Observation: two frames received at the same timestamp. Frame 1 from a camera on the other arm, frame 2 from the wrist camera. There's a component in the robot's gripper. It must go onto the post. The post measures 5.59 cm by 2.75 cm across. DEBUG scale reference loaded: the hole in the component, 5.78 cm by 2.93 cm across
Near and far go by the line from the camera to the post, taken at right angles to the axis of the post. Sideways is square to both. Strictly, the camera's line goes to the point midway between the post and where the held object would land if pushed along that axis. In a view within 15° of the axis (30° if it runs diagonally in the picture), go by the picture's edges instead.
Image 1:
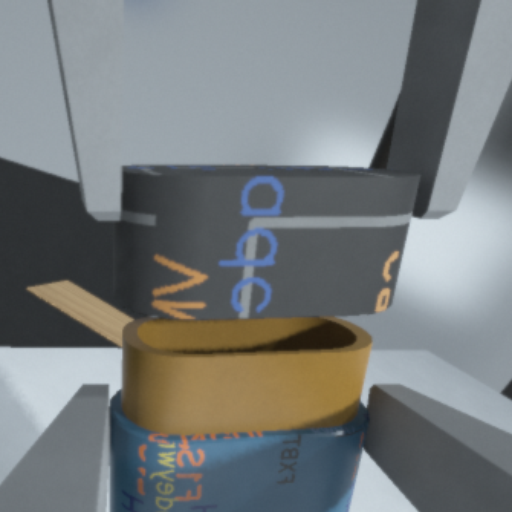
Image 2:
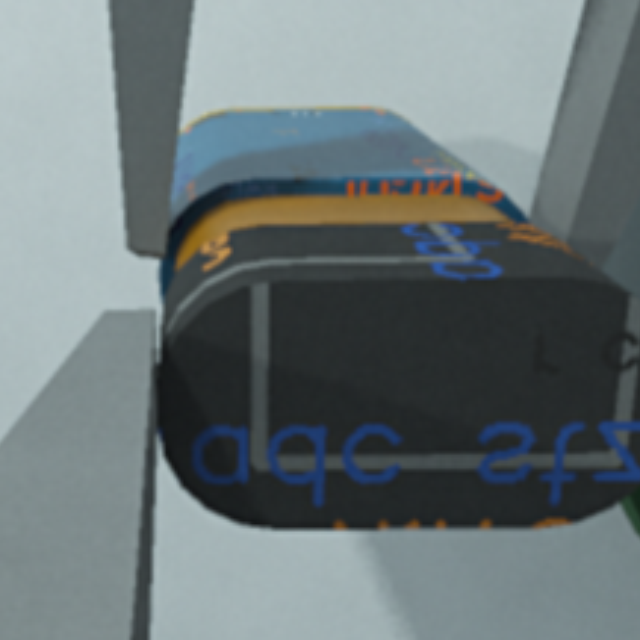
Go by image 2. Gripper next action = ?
It's lined up and straight, so guide it straight on.
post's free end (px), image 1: (246, 332)
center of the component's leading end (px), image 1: (250, 295)
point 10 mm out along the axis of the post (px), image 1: (250, 288)
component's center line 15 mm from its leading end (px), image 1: (257, 225)
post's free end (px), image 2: (366, 313)
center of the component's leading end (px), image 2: (376, 333)
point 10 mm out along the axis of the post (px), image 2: (378, 337)
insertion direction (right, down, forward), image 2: [0.02, -0.31, 0.95]
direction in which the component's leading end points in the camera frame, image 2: [0.02, -0.31, 0.95]
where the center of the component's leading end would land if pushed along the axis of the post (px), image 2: (366, 313)
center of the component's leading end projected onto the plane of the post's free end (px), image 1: (246, 332)
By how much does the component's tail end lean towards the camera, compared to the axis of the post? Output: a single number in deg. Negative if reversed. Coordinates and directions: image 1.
0
